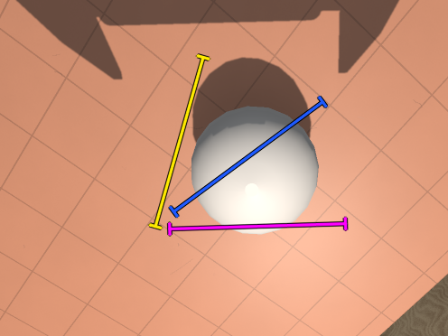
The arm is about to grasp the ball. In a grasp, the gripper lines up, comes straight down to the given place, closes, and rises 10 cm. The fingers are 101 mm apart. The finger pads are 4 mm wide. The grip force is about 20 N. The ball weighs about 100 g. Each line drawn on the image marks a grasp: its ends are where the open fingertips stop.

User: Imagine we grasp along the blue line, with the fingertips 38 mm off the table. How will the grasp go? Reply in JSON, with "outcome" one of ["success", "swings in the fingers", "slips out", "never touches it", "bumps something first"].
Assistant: {"outcome": "success"}
